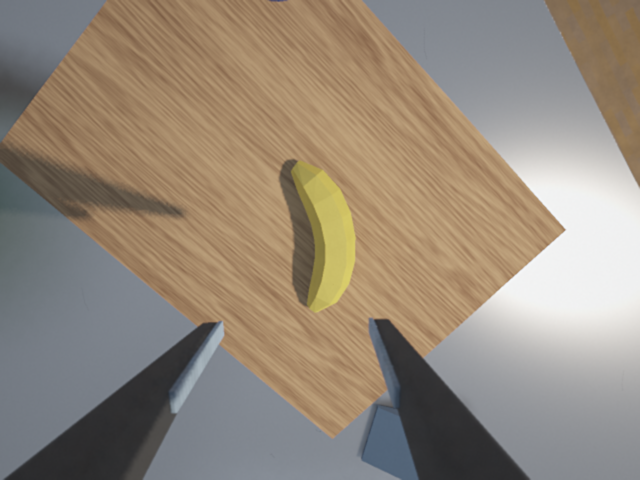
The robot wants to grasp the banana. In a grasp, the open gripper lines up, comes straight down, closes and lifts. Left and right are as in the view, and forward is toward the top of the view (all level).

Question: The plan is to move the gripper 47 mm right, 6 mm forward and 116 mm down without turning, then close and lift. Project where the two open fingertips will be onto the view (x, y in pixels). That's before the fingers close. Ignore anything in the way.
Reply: [329, 249] and [405, 248]

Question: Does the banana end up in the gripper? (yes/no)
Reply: no
